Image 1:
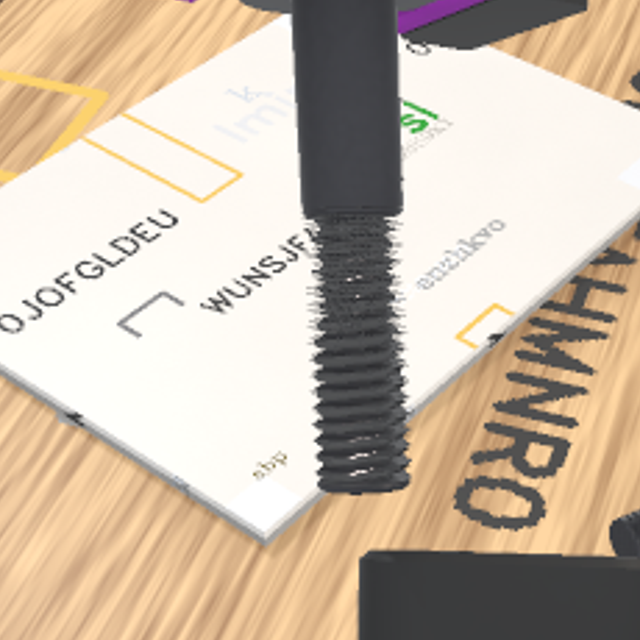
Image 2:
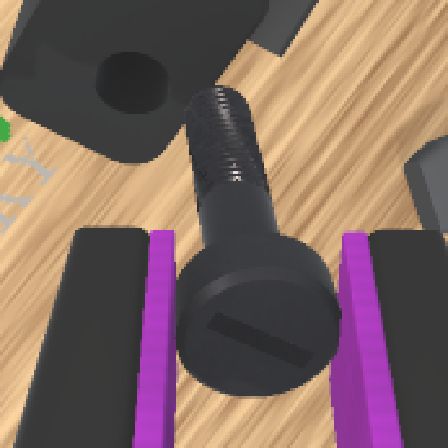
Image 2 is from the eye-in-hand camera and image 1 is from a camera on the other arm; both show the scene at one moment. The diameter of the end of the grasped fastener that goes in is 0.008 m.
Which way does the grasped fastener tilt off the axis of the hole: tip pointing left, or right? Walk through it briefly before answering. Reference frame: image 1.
Tip at (364, 486)
30 mm back along its center line: (347, 81)
If it were straight, that would be at (374, 102)
The difference has a component of 23.1 px left
At about 13.07 px/mm, that's 23.1 / 13.07 = 1.8 mm
Its back end leans asin(1.8 / 30) = 3° that way, so its tip points right
So: right
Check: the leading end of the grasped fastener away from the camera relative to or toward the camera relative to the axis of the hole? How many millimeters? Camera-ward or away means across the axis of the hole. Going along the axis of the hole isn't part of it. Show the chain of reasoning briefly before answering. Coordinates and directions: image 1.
Image 1: tip at (364, 486), hole at (474, 551)
Image 2: tip at (217, 114), hole at (132, 83)
Let g be the gap along the axis, d the offset away from image 1's camera, and s the offset to the right in image 1
s ≈ -9.4 mm
In image 1 it looks 5.0 mm out along the axis: 1.0 g = 5.0
In image 2 it looks 1.5 mm out along the axis: 0.61 g + 0.76 d - 0.24 s = 1.5
Solving: g = 5.0 mm, d = -5.0 mm
So: toward, 5.0 mm
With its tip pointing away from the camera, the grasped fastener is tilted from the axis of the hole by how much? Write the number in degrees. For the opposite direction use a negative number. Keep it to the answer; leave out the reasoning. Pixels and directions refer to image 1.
+13
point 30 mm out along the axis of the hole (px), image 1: (487, 190)
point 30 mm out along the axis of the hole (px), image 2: (98, 258)
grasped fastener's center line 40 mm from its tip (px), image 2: (258, 328)
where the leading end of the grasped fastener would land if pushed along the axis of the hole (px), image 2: (219, 88)
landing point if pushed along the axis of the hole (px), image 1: (362, 548)
